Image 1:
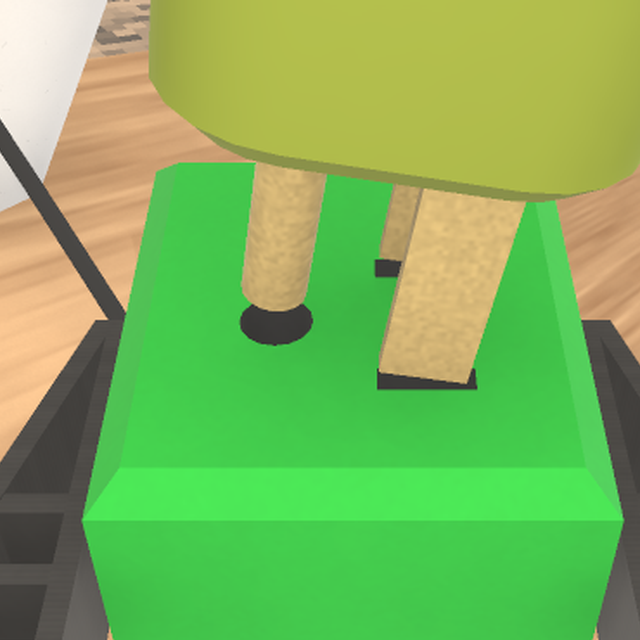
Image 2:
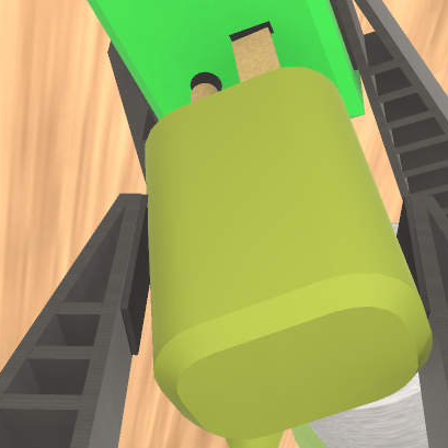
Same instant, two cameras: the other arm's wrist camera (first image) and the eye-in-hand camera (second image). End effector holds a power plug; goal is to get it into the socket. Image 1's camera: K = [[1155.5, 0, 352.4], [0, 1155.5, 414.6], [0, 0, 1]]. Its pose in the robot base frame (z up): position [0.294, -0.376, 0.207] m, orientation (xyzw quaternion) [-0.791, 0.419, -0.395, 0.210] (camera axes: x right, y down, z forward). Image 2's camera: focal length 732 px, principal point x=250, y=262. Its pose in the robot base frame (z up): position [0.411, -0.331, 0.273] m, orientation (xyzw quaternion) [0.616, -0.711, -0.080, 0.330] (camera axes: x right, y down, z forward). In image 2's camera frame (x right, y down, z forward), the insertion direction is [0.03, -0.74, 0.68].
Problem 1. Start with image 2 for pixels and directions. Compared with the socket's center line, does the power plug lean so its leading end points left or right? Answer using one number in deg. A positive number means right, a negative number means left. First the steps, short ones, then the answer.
Leading end at x=236, y=80
50 mm back along its center line: x=282, y=298
If it were straight, that would be at x=218, y=311
The difference has a component of 62.2 px right
At about 8.2 px/mm, that's 62.2 / 8.2 = 7.6 mm
Its tail end leans asin(7.6 / 50) = 9° that way, so its leading end points left
So: -9
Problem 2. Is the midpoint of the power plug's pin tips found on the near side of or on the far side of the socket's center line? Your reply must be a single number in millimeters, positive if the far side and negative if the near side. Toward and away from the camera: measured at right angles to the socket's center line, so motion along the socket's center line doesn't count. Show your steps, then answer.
Image 2: leading end at x=236, y=80, socket at x=237, y=75
Image 1: leading end at x=352, y=305, socket at x=354, y=320
Let g be the gap along the axis, d the offset away from image 2's camera, and s the offset to the right in image 2
s ≈ -0.2 mm
In image 2 it looks 0.9 mm out along the axis: 0.55 g + 0.84 d = 0.9
In image 1 it looks 1.2 mm out along the axis: 0.76 g - 0.58 d - 0.29 s = 1.2
Solving: g = 1.5 mm, d = 0.1 mm
So: 0.1
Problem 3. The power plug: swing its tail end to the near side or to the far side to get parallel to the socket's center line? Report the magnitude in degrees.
far side, 3°
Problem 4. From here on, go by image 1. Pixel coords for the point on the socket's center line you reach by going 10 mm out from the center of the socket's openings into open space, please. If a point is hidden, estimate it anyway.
x=354, y=210
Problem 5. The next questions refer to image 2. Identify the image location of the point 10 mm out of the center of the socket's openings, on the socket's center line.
x=234, y=110
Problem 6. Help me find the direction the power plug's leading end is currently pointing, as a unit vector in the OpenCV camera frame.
[-0.13, -0.70, 0.70]
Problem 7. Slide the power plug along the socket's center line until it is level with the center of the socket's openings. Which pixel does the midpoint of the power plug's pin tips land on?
x=236, y=75
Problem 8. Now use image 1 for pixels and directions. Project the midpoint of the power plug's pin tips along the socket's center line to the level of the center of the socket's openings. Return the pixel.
x=352, y=321
